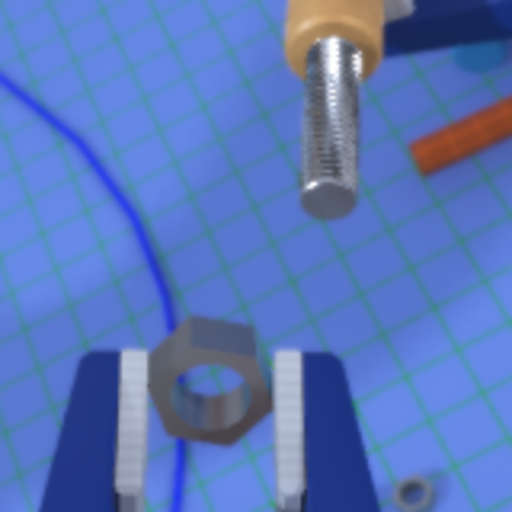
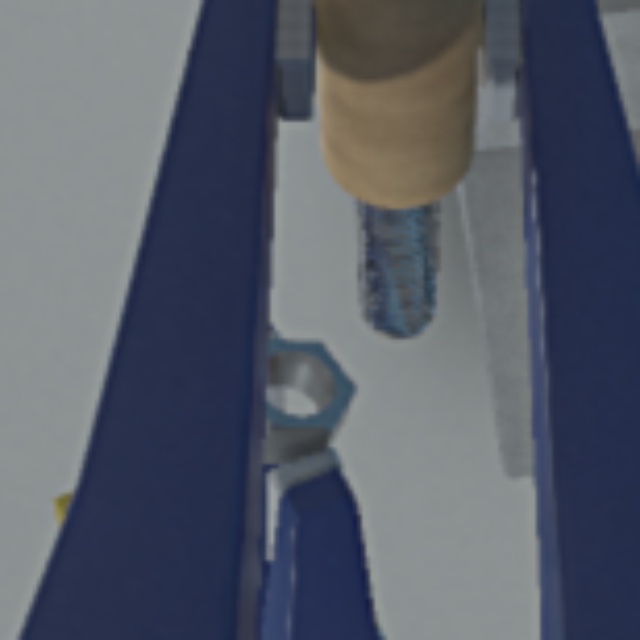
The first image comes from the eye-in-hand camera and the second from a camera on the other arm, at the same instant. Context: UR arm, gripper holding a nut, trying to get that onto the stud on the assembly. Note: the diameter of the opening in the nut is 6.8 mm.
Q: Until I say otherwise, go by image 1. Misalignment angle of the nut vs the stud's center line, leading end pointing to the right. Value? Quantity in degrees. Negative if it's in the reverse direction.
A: -3.5
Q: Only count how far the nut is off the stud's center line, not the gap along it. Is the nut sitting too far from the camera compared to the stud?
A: No
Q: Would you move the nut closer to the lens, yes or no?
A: No
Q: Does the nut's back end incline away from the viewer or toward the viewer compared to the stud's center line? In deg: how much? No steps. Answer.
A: Toward, 17.2°
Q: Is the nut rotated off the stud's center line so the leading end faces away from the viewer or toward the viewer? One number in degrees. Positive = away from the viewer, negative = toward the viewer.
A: +17.2
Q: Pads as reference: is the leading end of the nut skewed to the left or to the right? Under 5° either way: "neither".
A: neither
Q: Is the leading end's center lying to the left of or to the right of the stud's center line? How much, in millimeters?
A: Left, 9.9 mm
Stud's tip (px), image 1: (328, 201)
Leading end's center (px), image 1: (211, 363)
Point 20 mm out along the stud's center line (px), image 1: (322, 360)
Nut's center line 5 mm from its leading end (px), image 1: (210, 397)
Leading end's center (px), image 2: (296, 382)
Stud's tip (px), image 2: (397, 307)
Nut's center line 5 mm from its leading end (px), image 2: (284, 418)
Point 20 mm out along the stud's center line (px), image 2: (396, 429)
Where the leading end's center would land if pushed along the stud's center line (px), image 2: (286, 228)
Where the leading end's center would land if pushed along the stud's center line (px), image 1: (229, 160)
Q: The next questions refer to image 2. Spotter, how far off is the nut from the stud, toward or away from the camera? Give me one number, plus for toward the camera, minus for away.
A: -7.2 mm
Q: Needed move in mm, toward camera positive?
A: 7.2 mm
